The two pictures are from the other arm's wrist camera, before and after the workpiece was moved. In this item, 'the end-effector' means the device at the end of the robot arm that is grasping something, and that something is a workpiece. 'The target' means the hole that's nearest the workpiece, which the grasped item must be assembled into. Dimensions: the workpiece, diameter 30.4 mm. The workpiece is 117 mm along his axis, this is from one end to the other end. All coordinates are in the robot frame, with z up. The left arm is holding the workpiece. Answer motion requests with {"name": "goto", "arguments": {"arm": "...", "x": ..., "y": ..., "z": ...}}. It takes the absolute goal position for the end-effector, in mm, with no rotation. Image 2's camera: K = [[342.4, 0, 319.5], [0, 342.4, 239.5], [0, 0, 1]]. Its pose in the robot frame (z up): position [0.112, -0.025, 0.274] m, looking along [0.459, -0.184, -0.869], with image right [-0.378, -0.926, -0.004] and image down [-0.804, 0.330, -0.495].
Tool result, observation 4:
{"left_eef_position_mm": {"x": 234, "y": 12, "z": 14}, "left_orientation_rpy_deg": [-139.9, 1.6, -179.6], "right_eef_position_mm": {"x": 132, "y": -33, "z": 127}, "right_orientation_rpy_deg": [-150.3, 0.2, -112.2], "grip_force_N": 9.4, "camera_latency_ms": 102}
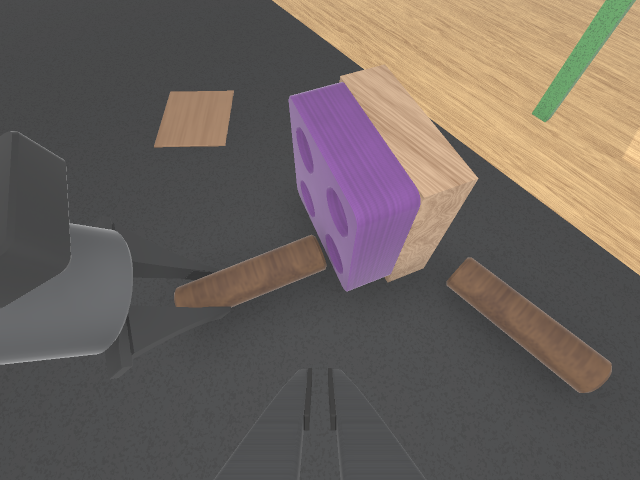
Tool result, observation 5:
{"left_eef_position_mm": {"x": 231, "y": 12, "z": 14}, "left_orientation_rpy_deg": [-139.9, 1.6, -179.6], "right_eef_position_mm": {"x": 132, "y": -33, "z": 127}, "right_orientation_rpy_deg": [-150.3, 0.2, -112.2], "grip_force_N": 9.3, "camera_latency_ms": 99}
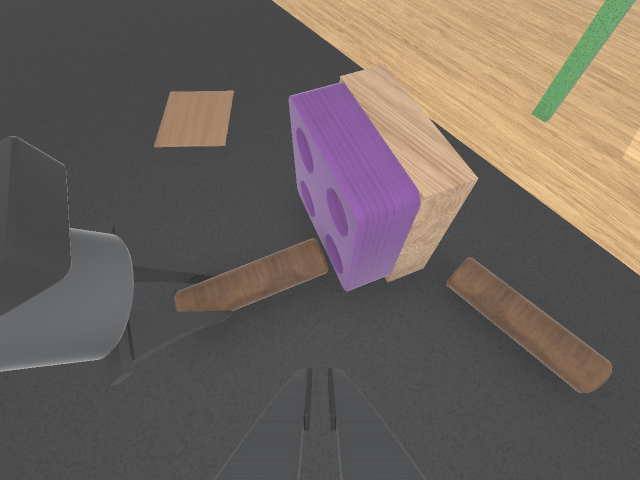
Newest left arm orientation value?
[-139.9, 1.6, -179.6]

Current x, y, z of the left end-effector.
{"x": 231, "y": 12, "z": 14}

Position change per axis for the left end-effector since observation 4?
{"x": -3, "y": 0, "z": 0}

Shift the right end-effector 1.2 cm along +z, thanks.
{"name": "goto", "arguments": {"arm": "right", "x": 132, "y": -33, "z": 139}}
